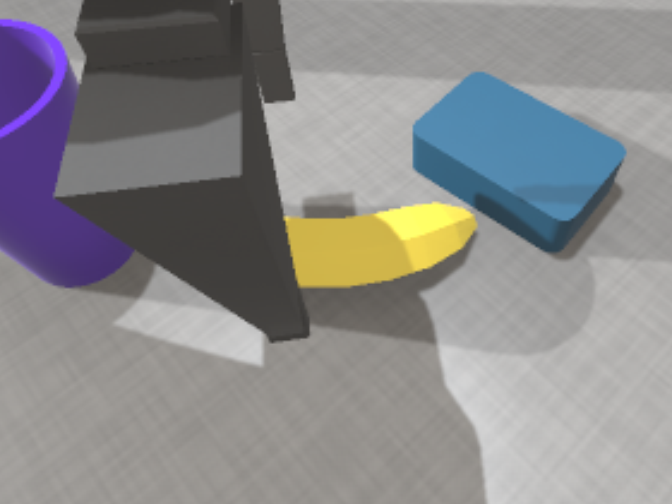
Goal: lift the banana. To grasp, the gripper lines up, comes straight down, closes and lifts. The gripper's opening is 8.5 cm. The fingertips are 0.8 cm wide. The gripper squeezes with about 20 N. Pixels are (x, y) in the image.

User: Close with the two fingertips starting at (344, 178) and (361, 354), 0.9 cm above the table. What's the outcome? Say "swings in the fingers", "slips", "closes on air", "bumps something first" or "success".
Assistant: success
